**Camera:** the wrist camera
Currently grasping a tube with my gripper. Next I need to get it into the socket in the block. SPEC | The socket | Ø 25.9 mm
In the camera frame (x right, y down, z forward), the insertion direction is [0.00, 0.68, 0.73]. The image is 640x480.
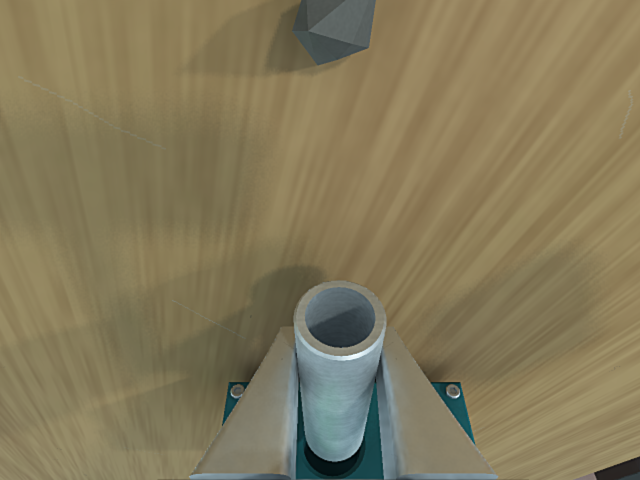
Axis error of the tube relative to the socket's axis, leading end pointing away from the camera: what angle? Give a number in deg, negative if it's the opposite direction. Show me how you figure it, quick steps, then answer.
Leading end at (334, 429)
50 mm back along its center line: (336, 379)
If it were straight, that would be at (337, 379)
The difference has a component of 0.1 px toward the camera
At about 2.81 px/mm, that's 0.1 / 2.81 = 0.0 mm
Its tail end leans asin(0.0 / 50) = 0° that way
=> 0
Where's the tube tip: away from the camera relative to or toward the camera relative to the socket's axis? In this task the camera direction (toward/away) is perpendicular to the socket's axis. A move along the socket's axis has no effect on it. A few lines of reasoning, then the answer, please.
Leading end at (334, 429), socket at (331, 442)
Gap along the axis ≈ 10.2 mm
Pushed straight in, it lands at (333, 437)
Its miss has a component of 5.6 px away from the camera
Scale that way ≈ 2.37 px/mm
Offset = 5.6 / 2.37 = 2.4 mm
=> Away
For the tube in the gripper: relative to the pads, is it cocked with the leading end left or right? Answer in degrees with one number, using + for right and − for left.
0
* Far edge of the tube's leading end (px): (336, 400)
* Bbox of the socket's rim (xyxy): [303, 413, 360, 474]
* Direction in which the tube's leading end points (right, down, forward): [0.01, 0.68, 0.73]
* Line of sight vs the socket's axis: 17 degrees
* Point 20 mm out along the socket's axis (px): (333, 426)
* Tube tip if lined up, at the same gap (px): (332, 434)
